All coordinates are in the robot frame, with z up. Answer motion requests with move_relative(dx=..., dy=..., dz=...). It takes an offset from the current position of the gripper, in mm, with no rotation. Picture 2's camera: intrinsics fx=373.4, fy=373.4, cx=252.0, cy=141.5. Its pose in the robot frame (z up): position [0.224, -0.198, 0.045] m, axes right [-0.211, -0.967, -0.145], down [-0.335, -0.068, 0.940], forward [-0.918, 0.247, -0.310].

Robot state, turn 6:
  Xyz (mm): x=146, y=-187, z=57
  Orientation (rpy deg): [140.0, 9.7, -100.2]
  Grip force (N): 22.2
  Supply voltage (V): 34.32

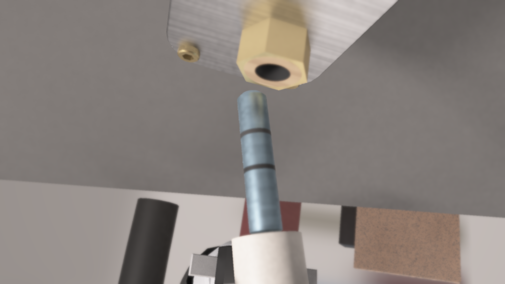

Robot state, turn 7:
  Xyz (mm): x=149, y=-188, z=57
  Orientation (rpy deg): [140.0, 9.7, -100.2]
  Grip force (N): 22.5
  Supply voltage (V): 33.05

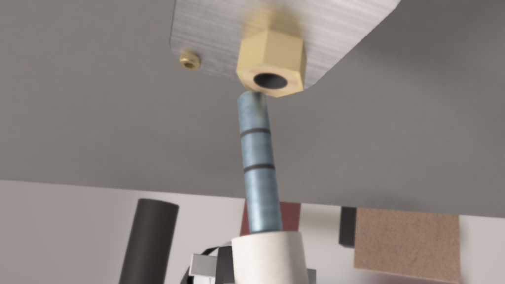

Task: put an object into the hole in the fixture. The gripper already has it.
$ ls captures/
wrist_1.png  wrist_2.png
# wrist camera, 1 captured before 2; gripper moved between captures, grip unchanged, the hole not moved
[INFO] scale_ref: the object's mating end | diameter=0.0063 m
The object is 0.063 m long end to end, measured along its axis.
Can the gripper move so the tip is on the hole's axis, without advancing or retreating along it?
move_relative(dx=5, dy=-5, dz=0)
